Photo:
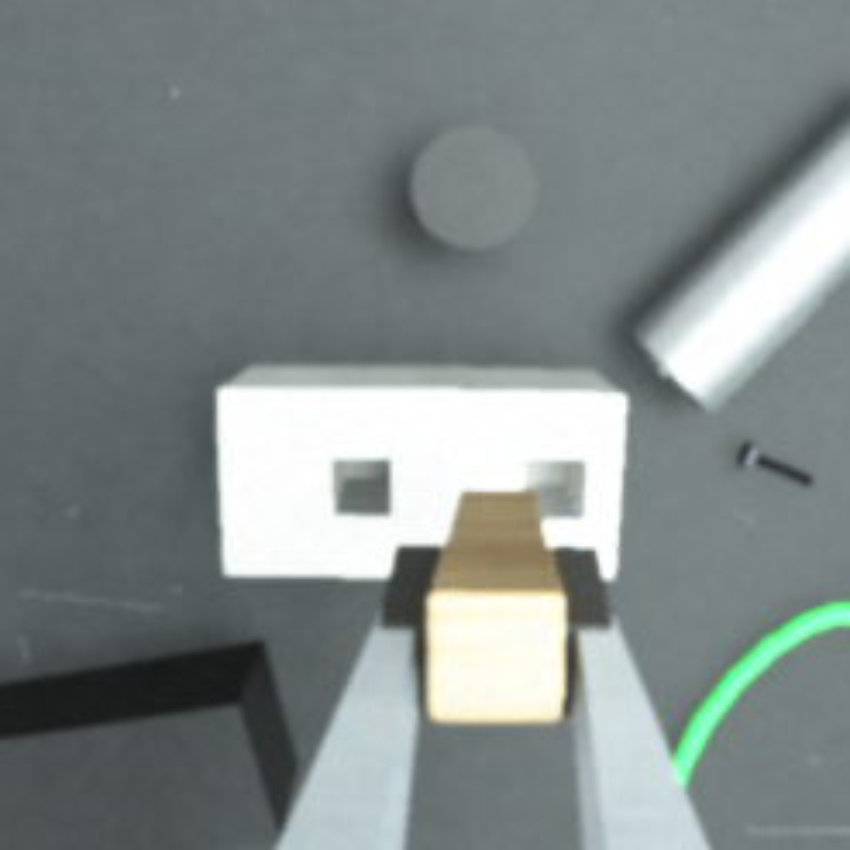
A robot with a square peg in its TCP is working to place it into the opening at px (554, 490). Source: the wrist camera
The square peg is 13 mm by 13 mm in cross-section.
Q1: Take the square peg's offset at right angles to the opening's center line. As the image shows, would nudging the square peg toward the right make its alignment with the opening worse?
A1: No
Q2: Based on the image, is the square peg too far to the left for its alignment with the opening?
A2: Yes
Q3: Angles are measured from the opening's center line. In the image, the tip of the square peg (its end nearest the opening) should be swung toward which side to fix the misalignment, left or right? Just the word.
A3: left
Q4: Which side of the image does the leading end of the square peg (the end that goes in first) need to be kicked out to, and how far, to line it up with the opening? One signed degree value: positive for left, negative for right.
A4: 4°
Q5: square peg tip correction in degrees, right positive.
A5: -4
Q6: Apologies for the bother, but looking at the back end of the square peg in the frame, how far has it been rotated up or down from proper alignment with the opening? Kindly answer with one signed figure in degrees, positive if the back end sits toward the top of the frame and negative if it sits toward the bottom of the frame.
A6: +7°
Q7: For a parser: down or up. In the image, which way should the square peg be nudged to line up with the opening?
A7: down
